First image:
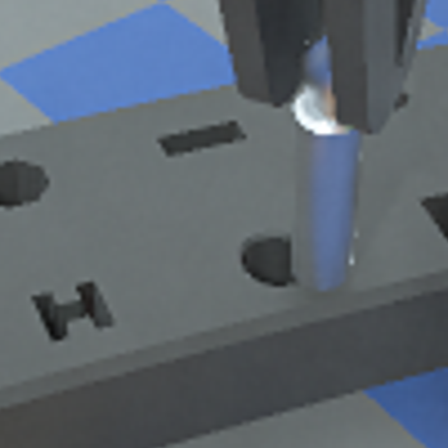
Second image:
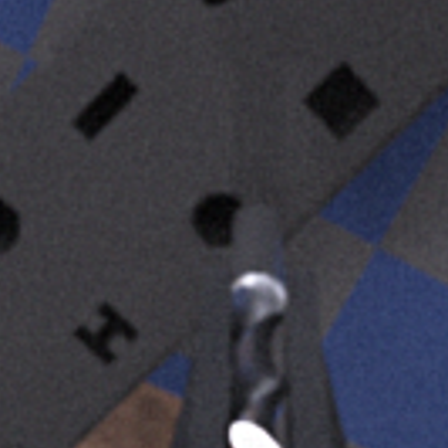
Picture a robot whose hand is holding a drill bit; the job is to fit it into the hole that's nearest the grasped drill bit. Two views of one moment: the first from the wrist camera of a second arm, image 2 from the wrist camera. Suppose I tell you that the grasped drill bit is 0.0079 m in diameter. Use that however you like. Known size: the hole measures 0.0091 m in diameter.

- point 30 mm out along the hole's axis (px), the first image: (295, 72)
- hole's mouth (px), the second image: (220, 221)
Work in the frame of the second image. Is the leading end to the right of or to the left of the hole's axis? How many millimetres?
right, 6 mm
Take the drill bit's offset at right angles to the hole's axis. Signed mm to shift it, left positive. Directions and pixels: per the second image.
6 mm
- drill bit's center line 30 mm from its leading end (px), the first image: (329, 109)
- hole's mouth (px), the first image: (276, 258)
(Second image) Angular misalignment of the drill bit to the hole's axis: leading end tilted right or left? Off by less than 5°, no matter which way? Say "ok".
ok
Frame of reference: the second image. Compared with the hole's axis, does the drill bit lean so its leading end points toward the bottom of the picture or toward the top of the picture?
up
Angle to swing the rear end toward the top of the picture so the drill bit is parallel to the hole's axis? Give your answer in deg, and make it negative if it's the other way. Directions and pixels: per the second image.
9.6
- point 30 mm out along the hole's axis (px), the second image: (214, 264)
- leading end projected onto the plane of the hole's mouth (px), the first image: (320, 272)
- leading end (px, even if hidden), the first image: (321, 269)
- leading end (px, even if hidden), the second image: (257, 223)
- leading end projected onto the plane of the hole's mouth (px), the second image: (257, 222)
